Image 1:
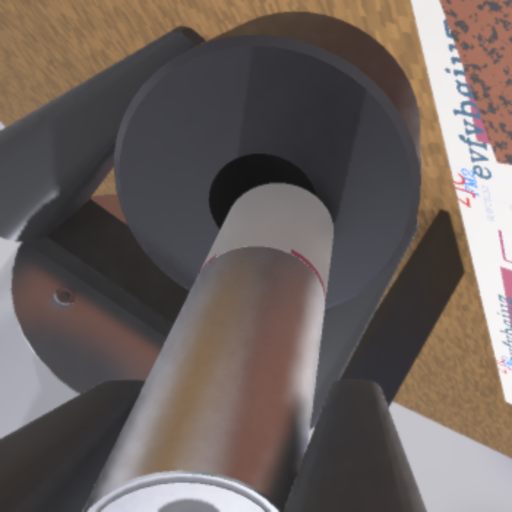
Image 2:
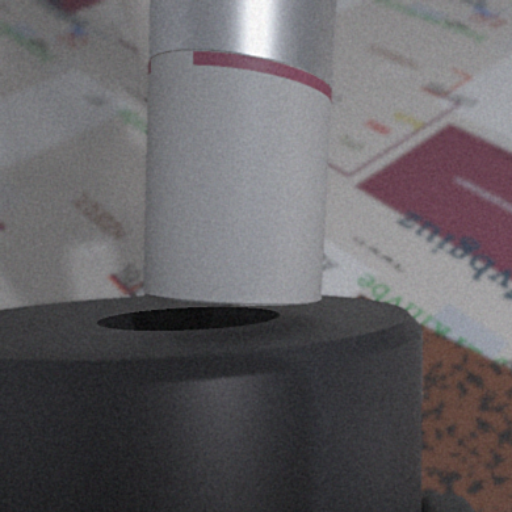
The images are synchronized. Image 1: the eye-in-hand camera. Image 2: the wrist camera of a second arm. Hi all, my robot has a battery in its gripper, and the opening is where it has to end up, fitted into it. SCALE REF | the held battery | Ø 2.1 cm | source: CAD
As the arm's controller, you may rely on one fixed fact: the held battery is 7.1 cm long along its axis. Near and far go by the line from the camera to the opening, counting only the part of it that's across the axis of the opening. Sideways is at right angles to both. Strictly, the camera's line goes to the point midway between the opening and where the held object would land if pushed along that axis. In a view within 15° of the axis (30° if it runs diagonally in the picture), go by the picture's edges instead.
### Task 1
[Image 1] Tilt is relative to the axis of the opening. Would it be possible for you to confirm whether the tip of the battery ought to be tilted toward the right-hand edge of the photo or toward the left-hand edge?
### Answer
It ought to be tilted toward the right-hand edge.

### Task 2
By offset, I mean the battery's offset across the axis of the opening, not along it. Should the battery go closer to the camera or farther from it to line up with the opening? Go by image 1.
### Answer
Closer

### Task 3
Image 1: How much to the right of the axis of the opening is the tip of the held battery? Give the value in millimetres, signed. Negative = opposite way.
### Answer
5.4

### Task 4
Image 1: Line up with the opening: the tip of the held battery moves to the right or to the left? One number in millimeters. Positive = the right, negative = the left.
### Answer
-5.4

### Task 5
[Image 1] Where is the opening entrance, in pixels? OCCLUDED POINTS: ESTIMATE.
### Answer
(263, 204)

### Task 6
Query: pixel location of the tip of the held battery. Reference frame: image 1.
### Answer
(280, 231)

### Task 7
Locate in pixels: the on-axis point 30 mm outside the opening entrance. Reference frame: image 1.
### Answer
(219, 279)

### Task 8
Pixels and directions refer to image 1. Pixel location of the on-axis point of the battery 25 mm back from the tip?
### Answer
(259, 300)

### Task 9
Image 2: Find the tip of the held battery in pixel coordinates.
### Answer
(235, 297)

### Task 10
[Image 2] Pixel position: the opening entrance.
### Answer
(193, 317)

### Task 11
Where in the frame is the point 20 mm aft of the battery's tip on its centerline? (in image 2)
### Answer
(242, 132)

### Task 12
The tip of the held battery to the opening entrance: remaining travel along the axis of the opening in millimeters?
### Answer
2.6 mm

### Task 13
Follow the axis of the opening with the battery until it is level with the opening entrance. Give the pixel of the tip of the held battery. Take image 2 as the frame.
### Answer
(236, 318)

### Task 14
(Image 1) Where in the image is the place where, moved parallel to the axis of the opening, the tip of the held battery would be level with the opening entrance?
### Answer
(283, 225)
